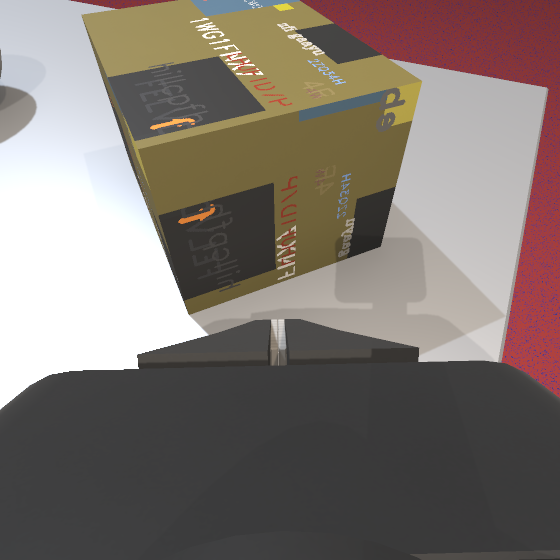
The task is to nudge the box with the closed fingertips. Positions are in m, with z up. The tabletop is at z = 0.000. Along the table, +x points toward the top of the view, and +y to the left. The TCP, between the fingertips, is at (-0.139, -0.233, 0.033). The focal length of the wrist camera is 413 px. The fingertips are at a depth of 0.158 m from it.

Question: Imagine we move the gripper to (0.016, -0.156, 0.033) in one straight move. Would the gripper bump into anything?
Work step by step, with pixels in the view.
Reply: Path of the gripper's tip: (278, 341) to (156, 128)
Height above the table: 0.033 m to 0.033 m
After 0.045 m, a finger hits the box at (214, 245).
Answer: Yes
